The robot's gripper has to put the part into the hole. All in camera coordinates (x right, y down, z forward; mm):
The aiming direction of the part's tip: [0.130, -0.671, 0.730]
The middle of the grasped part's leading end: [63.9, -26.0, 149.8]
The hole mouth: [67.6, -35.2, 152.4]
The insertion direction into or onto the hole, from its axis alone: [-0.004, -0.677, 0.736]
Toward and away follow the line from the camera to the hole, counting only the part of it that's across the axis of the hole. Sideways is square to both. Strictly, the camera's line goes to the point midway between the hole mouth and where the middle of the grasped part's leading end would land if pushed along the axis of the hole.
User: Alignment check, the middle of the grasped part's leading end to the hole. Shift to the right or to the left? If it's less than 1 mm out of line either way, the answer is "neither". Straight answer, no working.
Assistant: right

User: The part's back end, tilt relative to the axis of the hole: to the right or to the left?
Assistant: left

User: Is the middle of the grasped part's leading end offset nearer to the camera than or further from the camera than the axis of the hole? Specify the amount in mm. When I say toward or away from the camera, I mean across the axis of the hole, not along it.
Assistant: further, 1.5 mm
